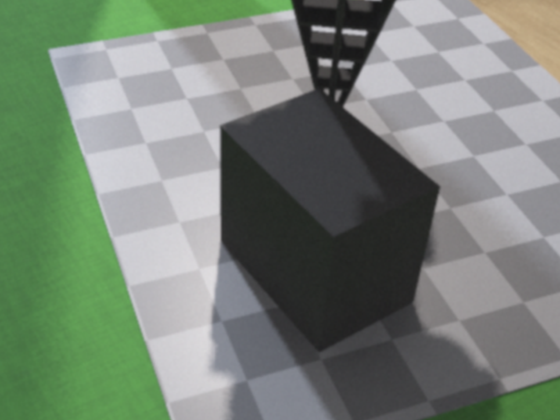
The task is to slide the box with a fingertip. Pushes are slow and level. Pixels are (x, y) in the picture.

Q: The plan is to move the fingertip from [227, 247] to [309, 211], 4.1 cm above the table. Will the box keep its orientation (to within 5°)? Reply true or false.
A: true
